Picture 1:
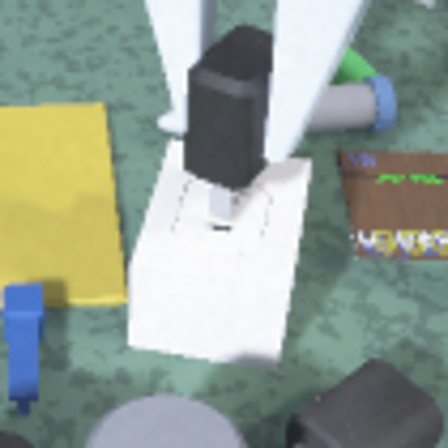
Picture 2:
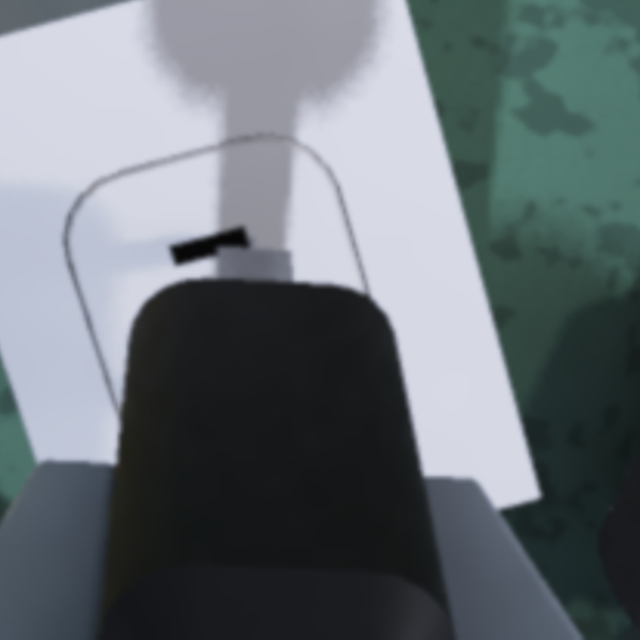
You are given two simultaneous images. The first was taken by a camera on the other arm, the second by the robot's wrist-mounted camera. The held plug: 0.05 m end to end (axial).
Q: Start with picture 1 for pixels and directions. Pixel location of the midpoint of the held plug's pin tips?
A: (230, 206)

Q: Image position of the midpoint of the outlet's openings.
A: (222, 212)

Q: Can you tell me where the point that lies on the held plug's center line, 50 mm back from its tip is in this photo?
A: (243, 53)

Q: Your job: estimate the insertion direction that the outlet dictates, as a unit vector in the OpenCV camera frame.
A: [0.03, 0.78, 0.63]

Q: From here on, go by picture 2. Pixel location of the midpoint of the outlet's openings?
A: (229, 310)

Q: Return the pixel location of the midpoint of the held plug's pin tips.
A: (249, 322)

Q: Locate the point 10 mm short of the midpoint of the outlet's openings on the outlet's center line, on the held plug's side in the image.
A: (230, 378)

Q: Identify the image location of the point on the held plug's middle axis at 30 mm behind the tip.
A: (258, 575)

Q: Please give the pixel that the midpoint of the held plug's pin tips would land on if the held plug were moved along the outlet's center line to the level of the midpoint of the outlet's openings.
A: (248, 304)

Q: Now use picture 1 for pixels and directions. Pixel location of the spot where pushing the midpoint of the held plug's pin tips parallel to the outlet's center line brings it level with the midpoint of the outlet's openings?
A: (229, 213)

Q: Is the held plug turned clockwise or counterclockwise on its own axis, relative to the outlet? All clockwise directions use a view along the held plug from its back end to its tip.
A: clockwise

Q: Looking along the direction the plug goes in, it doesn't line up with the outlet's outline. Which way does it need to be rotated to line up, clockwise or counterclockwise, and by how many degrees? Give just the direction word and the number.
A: counterclockwise 19.1

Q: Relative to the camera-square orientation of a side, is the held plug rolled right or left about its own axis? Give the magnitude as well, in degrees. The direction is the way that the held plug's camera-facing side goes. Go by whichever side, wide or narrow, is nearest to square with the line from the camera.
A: Unclear from this view: somewhere between 38.0 degrees left and 8.0 degrees left. I'd look again from closer, or from another side.

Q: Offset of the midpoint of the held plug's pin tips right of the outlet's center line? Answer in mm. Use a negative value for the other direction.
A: 1.8

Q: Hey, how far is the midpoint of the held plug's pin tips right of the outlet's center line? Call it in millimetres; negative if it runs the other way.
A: 1.8

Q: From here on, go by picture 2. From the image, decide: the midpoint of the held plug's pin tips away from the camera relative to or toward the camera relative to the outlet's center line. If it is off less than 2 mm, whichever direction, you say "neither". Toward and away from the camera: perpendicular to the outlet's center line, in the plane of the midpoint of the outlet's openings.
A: neither

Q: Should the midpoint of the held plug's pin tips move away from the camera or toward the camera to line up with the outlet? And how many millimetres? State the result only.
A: away, 0.5 mm
